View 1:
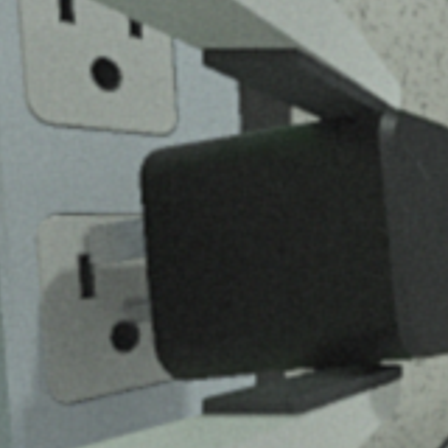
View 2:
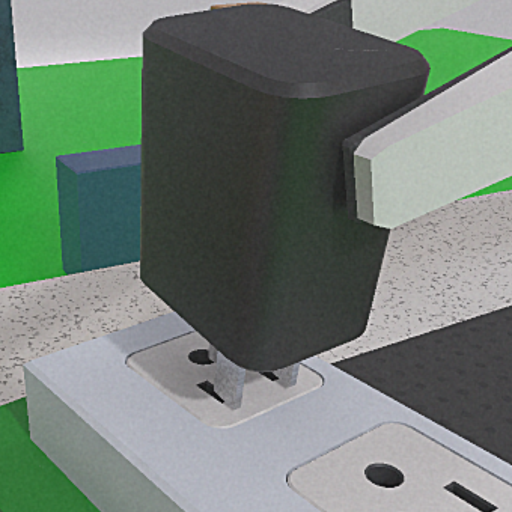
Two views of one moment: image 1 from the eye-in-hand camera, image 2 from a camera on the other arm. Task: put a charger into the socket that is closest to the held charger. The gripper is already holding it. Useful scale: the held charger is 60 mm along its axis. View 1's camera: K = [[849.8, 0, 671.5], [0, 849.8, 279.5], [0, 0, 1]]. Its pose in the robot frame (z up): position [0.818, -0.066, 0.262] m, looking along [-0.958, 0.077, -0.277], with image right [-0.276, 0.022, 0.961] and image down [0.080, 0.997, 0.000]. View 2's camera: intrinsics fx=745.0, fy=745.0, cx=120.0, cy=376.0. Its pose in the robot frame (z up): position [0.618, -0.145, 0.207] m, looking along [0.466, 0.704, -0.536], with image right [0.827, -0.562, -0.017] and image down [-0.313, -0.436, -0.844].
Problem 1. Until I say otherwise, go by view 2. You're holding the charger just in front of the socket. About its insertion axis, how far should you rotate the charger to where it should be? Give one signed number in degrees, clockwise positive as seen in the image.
-4.6°
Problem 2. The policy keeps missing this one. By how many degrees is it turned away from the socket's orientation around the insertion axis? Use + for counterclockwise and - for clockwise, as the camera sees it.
-4.6°
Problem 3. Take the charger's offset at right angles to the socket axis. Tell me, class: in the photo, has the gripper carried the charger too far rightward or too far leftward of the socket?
It has carried it too far rightward.
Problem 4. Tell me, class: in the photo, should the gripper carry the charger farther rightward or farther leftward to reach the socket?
It should carry it farther leftward.
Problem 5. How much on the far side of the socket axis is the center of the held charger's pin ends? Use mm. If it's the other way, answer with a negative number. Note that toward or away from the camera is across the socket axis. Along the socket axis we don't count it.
-3.4
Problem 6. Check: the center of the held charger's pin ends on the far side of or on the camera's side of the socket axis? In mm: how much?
camera's side, 3.4 mm
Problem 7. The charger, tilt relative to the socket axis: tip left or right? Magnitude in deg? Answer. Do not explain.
left, 1.7°
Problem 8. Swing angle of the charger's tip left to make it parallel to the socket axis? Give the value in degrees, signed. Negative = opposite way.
-1.7
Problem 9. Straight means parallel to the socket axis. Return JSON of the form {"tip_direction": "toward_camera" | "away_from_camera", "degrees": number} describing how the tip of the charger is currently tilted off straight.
{"tip_direction": "away_from_camera", "degrees": 6.6}
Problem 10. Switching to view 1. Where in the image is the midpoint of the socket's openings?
(123, 302)
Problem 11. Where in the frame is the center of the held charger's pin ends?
(127, 276)
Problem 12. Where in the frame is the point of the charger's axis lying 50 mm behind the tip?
(384, 242)
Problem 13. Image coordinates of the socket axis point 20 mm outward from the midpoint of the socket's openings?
(216, 303)
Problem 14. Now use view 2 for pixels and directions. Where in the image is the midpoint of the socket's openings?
(222, 369)
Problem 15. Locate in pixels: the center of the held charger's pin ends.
(238, 374)
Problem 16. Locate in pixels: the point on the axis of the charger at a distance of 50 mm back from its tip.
(269, 111)
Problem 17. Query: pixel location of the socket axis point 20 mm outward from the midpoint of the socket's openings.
(228, 275)
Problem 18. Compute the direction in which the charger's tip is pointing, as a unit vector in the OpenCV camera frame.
[0.01, 0.77, 0.63]
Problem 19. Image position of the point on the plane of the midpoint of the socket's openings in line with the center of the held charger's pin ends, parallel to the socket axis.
(237, 380)
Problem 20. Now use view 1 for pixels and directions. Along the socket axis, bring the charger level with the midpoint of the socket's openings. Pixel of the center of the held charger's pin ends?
(121, 276)
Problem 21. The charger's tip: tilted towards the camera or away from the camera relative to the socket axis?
towards
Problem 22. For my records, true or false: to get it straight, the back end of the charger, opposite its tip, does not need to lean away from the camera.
True
